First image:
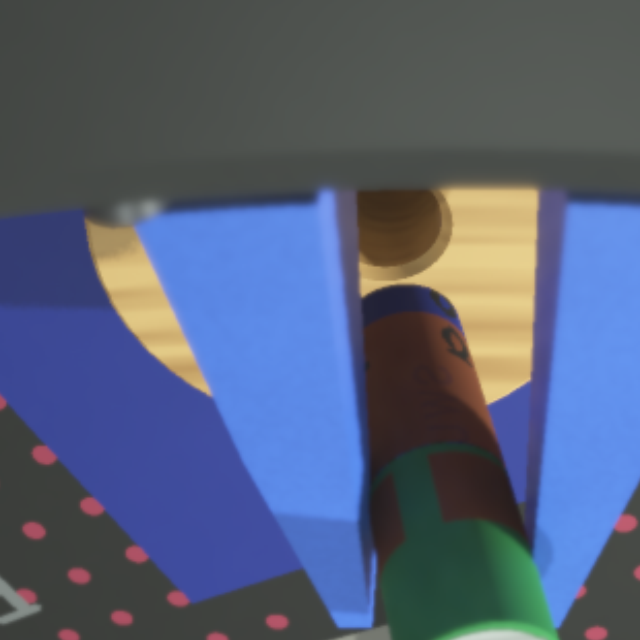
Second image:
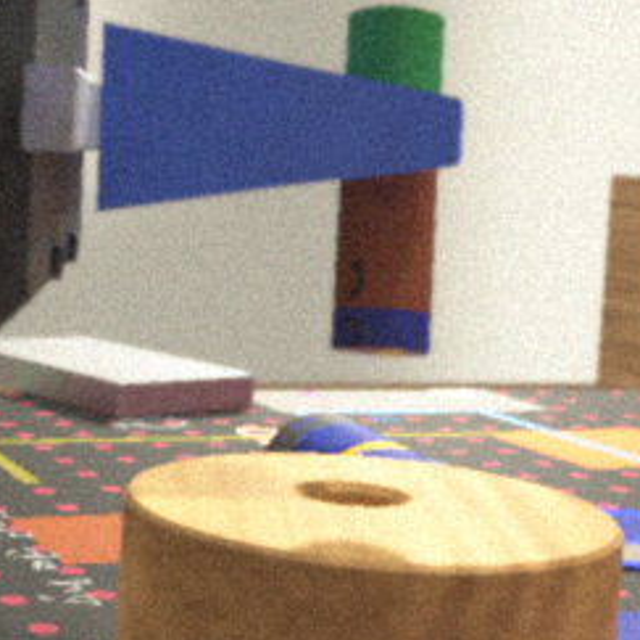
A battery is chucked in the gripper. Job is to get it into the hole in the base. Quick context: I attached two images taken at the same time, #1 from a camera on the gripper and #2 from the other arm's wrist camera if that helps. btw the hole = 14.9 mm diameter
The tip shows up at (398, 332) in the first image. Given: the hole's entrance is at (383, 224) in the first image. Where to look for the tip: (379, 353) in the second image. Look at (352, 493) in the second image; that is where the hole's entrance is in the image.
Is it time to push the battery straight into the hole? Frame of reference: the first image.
Not yet. Tilt the battery's rear end 10° left, pivoting on its tip. Shift the battery 3 mm left and 3 mm toward the camera. Then slide it straight in.
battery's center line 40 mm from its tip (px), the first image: (461, 590)
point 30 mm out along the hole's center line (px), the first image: (369, 364)
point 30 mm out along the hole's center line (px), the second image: (366, 285)
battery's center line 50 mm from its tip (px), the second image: (396, 16)
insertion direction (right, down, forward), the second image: [-0.06, 1.00, 0.05]
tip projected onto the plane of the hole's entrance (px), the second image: (370, 490)
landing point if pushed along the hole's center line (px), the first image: (405, 243)

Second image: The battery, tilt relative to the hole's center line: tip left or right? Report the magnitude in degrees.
right, 1°

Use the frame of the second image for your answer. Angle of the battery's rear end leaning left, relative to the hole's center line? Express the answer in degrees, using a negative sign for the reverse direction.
+1

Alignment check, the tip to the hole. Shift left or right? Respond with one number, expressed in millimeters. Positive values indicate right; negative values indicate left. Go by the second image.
-3

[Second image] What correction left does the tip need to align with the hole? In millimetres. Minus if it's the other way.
+3
